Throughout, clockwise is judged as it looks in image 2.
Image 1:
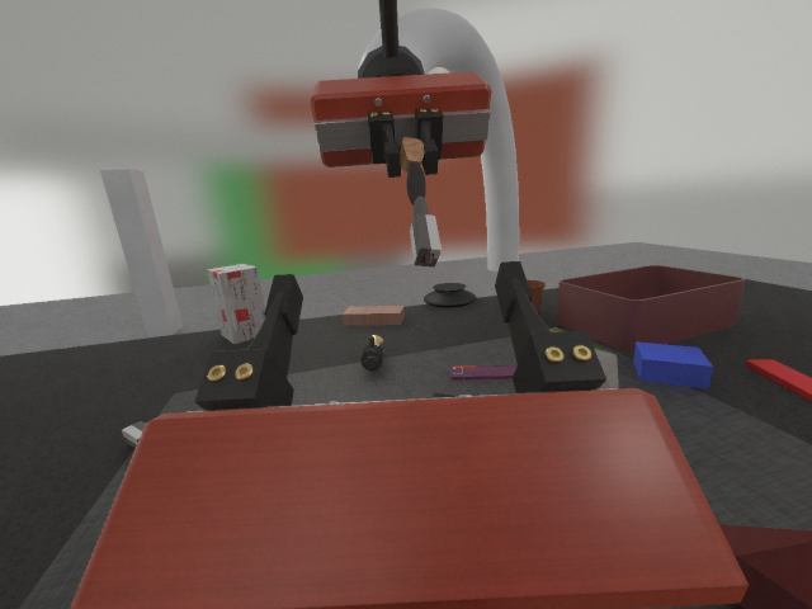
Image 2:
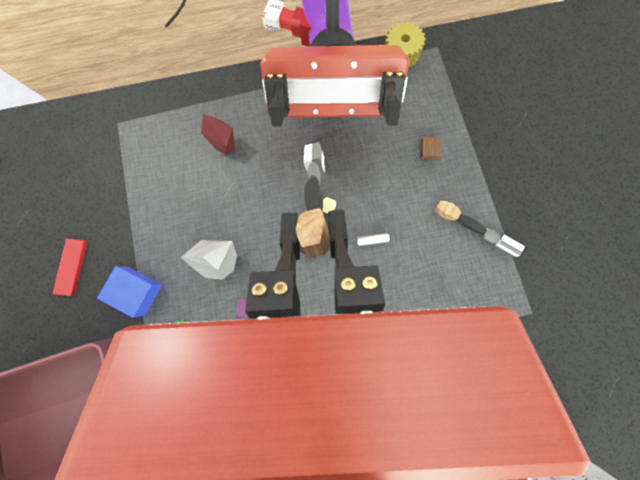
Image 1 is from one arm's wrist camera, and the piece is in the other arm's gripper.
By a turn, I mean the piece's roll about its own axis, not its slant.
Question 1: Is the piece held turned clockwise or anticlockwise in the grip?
Anticlockwise
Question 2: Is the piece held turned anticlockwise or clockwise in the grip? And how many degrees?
Anticlockwise, 13.6°
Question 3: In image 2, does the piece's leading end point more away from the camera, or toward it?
Away
